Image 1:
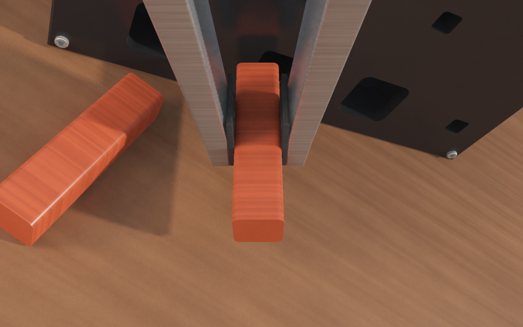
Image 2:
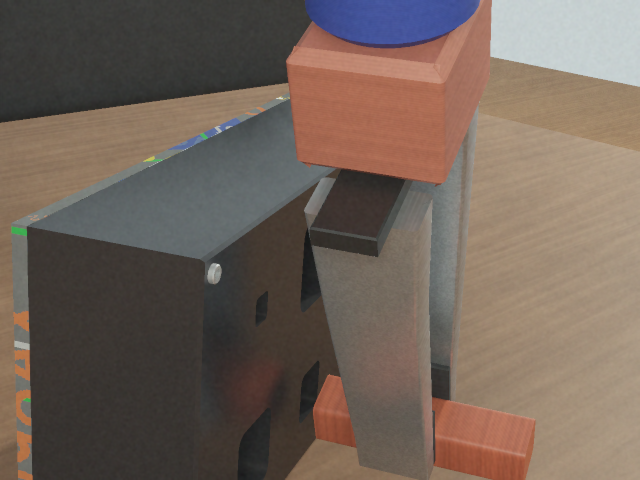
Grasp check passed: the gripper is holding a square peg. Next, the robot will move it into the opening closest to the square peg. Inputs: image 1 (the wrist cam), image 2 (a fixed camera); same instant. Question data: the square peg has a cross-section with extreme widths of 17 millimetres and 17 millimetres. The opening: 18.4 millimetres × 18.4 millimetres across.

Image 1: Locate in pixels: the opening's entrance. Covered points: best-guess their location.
[276, 69]

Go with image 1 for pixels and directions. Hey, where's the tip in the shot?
[257, 77]

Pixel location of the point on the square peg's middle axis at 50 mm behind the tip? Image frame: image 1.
[257, 179]

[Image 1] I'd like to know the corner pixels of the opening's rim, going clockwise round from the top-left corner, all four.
[266, 49], [305, 62], [286, 88], [248, 77]

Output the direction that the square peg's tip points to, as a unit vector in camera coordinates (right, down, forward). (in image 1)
[-0.01, -0.83, 0.55]

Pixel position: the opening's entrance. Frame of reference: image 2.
[309, 391]

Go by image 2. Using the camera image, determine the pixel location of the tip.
[322, 406]

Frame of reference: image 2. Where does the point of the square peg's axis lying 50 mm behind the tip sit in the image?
[466, 438]

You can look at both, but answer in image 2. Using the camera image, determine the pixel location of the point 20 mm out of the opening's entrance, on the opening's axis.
[363, 403]

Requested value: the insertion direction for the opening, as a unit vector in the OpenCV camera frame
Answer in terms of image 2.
[-0.94, -0.17, 0.29]

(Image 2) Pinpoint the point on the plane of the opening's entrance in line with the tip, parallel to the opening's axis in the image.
[300, 401]

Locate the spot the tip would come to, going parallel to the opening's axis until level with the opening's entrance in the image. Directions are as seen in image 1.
[257, 63]

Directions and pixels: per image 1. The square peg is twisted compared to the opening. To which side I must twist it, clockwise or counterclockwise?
Clockwise

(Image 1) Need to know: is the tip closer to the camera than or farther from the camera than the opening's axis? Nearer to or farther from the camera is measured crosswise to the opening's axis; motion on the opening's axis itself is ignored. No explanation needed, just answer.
closer

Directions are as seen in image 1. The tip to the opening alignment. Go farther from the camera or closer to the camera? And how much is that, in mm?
farther, 4 mm

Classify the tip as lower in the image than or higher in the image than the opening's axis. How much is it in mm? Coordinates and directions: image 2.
lower, 4 mm

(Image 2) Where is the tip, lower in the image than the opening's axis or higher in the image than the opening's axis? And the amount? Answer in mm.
lower, 4 mm

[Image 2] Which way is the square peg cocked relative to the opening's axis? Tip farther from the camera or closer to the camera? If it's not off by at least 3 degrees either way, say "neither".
neither

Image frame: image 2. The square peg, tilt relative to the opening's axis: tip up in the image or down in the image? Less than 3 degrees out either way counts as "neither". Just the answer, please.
neither
